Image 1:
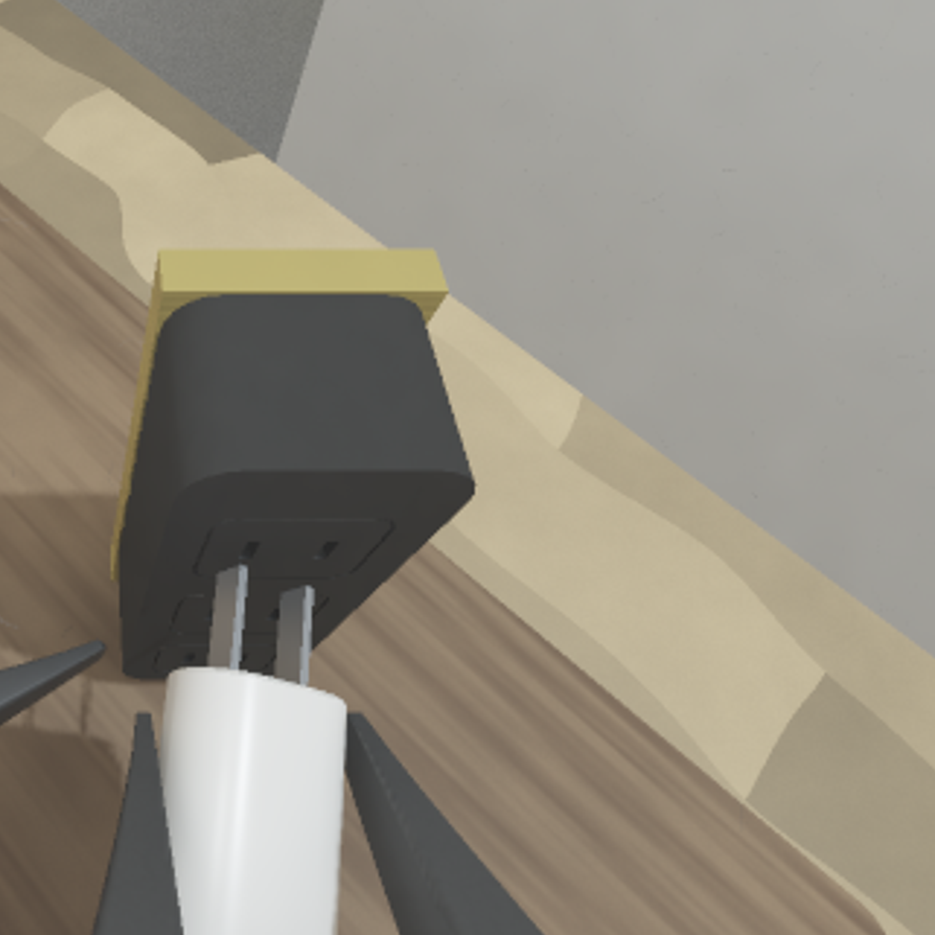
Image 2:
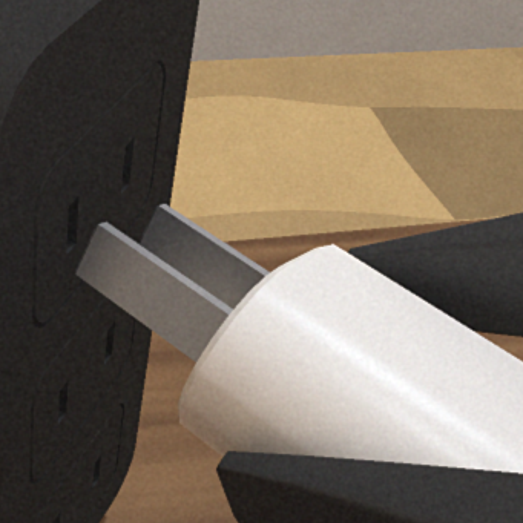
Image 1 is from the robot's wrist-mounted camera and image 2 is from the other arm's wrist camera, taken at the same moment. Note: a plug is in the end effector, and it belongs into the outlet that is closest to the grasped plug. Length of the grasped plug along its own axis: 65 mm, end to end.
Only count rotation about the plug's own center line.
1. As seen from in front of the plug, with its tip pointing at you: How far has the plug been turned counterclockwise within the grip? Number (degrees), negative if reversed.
+21.6
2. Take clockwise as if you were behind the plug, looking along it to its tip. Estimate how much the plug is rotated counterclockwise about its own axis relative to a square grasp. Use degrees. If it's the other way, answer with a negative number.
-21.6
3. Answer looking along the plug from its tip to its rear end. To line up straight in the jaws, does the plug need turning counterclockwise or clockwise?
clockwise
